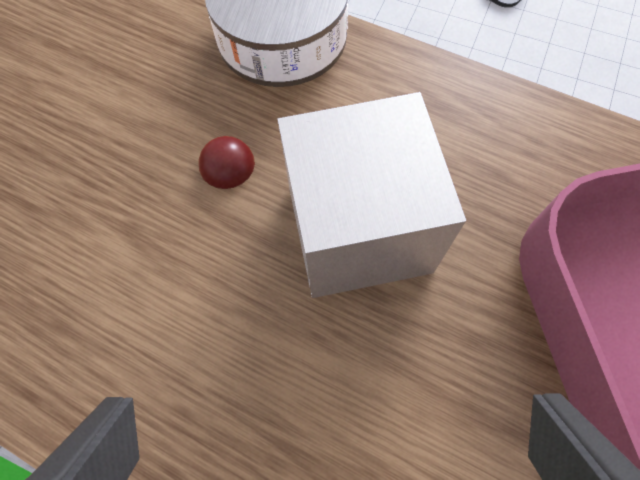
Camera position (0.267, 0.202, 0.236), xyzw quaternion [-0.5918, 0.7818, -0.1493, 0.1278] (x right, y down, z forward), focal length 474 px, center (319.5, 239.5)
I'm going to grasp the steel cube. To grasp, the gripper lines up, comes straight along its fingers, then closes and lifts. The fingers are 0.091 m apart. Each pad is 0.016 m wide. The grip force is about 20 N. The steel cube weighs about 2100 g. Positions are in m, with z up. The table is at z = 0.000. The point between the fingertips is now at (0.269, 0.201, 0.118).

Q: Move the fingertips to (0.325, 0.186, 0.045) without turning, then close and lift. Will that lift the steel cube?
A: No.

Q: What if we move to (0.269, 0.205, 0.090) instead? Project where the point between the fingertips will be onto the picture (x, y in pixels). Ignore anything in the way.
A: (319, 432)

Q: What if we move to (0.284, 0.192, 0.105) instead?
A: (348, 361)

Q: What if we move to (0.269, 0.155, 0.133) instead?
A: (541, 362)
